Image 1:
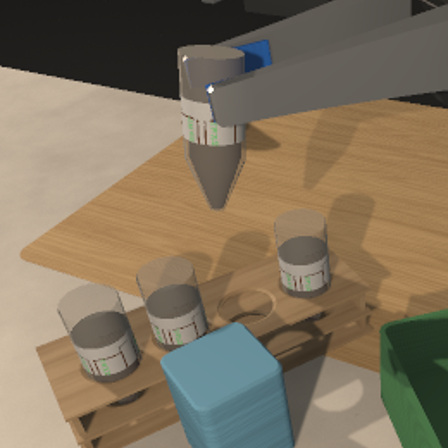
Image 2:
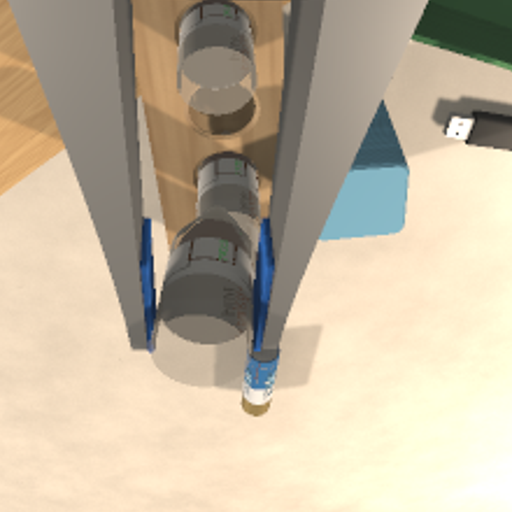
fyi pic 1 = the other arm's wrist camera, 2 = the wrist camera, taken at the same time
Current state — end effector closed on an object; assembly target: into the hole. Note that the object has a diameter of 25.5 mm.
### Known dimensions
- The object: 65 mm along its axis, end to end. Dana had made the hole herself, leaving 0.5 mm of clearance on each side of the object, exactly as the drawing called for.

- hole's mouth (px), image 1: (246, 305)
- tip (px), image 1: (217, 208)
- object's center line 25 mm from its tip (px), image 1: (215, 153)
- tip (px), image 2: (217, 213)
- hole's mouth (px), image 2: (222, 109)
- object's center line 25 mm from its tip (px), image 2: (212, 258)
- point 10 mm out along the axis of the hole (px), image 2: (222, 124)
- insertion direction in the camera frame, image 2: [0.00, -0.78, 0.63]
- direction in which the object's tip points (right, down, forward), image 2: [0.08, -0.65, 0.76]
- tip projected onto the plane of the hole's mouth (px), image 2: (215, 117)
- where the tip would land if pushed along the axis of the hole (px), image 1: (238, 305)

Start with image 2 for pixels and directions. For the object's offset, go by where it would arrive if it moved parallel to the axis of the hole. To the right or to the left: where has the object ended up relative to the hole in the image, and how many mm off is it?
To the left, 2.5 mm

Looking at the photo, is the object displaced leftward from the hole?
Yes

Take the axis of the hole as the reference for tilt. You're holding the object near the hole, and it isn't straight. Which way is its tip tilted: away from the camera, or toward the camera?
away

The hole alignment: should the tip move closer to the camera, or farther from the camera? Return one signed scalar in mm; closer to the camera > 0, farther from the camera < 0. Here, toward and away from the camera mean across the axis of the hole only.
+3.8

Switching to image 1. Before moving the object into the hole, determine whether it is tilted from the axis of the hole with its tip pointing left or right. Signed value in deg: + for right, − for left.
-9

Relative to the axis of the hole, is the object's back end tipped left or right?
right

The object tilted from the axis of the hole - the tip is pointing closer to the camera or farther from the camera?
closer

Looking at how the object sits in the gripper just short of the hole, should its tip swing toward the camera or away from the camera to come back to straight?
Its tip should swing 7° away from the camera.
